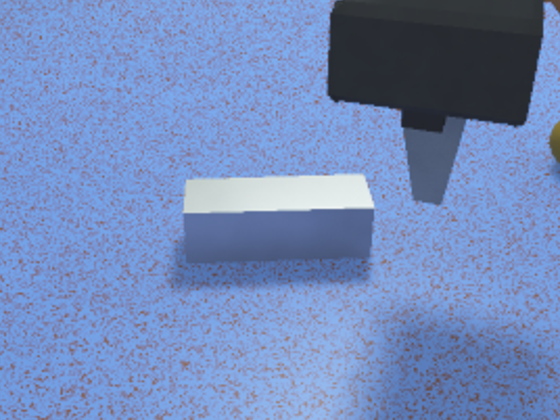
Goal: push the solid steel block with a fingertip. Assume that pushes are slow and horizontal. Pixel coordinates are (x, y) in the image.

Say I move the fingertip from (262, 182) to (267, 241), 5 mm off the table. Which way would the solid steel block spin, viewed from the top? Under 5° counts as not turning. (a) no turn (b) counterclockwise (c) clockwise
b
